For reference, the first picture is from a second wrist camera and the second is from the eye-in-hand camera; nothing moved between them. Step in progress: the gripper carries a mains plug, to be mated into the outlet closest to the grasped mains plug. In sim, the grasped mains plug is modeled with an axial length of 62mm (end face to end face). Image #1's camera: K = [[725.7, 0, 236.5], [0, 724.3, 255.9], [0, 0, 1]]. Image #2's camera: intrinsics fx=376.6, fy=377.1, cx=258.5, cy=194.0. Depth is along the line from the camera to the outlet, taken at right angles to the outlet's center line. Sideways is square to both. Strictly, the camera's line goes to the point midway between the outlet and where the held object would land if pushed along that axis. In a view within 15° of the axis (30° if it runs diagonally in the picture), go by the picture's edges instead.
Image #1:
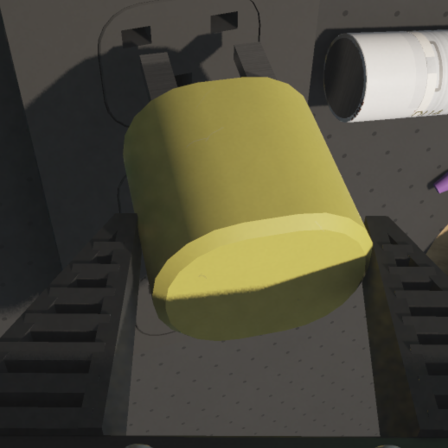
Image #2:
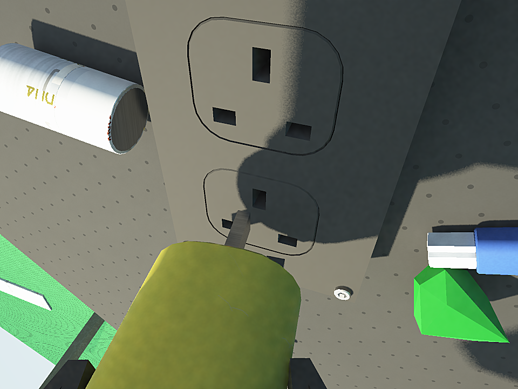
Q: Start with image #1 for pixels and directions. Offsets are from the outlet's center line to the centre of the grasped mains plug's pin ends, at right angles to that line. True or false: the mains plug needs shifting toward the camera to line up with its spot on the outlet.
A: True
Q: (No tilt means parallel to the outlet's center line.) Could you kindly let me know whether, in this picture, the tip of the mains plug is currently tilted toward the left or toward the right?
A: The tip is tilted toward the right.
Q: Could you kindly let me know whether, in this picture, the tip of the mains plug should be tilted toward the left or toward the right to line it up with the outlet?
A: The tip should be tilted toward the left.
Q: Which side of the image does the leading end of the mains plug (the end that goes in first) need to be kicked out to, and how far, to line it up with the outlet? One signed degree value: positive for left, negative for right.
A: 7°
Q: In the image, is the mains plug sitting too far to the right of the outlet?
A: Yes
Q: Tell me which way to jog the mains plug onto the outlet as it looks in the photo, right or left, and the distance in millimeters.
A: Left, 1 millimeter
